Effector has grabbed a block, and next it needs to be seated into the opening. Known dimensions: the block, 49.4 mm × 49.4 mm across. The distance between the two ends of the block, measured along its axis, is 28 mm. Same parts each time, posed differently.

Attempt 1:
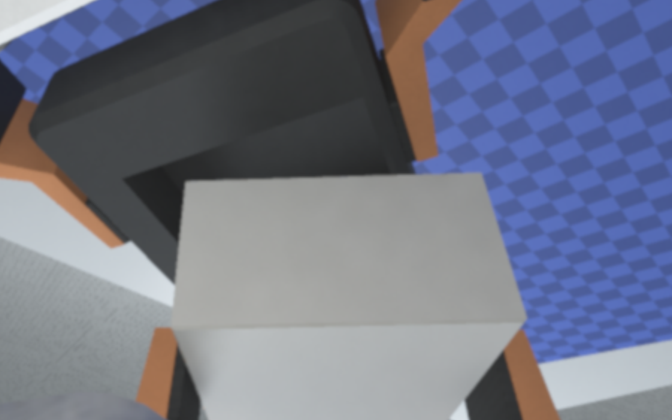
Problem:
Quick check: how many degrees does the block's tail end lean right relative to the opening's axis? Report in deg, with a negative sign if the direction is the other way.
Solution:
1.6

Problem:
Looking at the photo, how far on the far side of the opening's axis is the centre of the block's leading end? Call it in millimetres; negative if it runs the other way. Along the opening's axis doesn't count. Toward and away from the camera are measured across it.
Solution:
-3.8

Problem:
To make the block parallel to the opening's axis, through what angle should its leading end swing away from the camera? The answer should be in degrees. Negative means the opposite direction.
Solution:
4.6

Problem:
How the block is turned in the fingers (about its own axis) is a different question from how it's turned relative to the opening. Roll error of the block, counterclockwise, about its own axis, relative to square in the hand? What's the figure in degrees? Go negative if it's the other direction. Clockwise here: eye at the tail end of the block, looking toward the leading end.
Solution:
-0.1
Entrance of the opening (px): [283, 223]
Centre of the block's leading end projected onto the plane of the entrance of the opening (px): [322, 211]
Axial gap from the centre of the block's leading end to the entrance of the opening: 12.5 mm

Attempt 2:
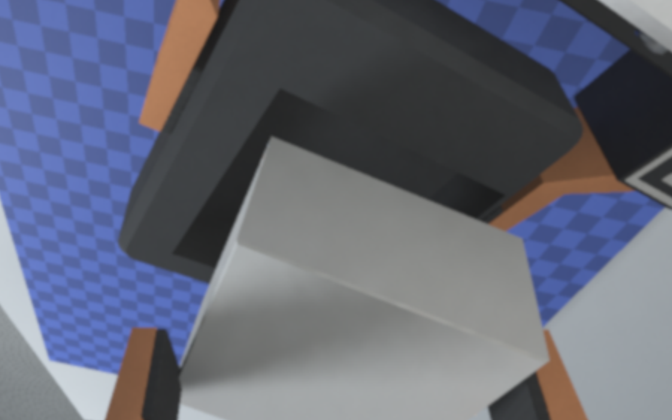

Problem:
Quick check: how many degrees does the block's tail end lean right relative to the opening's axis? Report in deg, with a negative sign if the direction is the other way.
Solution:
-8.3

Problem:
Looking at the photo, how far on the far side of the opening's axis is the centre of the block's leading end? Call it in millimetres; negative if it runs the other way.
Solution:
3.9

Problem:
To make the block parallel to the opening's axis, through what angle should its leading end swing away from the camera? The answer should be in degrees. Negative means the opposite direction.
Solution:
-8.6

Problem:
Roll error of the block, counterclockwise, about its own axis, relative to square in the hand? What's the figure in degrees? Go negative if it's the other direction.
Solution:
-20.9
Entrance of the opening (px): [326, 226]
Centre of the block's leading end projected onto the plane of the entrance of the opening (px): [339, 237]
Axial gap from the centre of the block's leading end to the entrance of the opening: 9.4 mm
